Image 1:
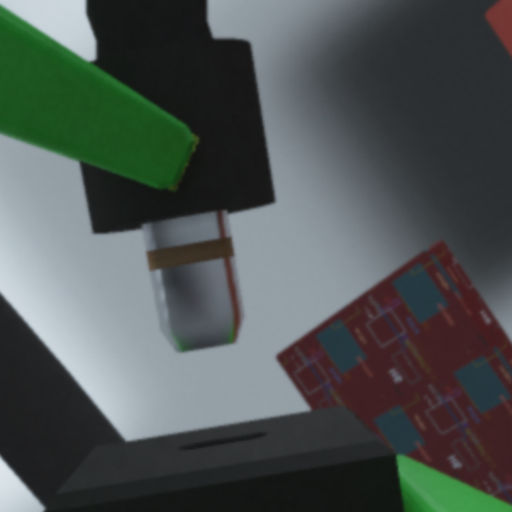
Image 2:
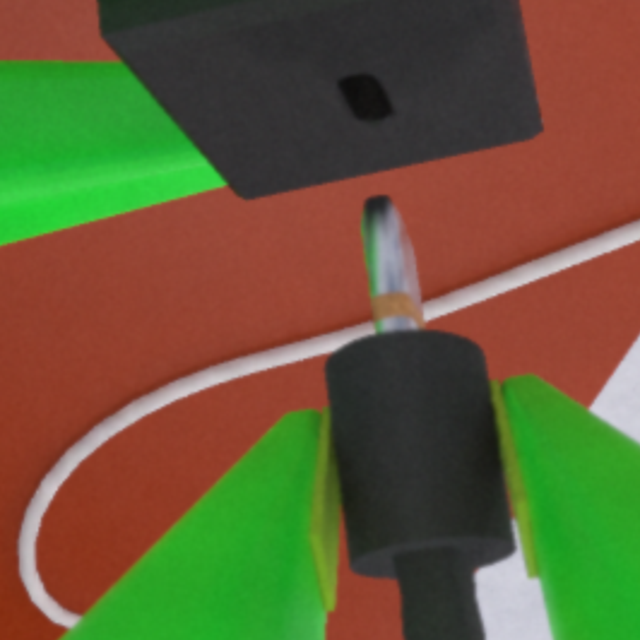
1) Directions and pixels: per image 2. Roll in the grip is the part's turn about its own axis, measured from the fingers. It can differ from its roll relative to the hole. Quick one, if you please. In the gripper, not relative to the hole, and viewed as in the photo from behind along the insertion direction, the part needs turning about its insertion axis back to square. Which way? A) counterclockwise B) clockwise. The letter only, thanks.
B
